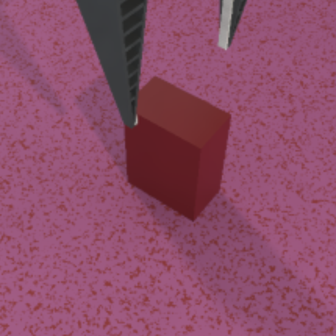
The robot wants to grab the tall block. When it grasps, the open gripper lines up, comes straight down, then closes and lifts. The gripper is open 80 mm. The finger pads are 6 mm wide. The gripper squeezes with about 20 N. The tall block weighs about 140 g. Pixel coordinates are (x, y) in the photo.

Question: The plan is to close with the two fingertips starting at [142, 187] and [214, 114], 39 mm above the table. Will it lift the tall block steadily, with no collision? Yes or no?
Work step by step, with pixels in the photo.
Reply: Way in: clear.
The fingers overlap it by 40 mm from their tips.
Width at the pads: 32 mm
Once gripped, the pads press on it head-on.
Weight: about 140 g
Center of mass: [174, 151], 2 mm horizontally from the middle of where it's gripped
The pads can hold that.
Answer: Yes
